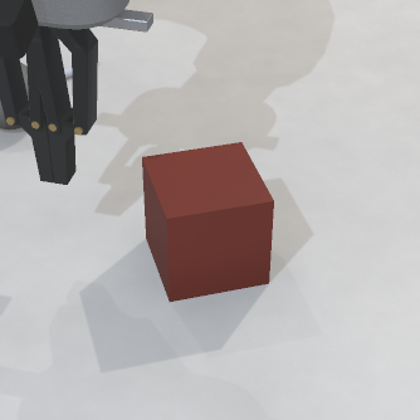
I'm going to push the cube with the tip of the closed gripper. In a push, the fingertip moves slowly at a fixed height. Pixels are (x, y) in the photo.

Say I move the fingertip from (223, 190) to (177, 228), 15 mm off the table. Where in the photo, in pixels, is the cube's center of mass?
(206, 220)

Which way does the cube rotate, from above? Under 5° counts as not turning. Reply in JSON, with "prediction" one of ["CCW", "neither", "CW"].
{"prediction": "CCW"}
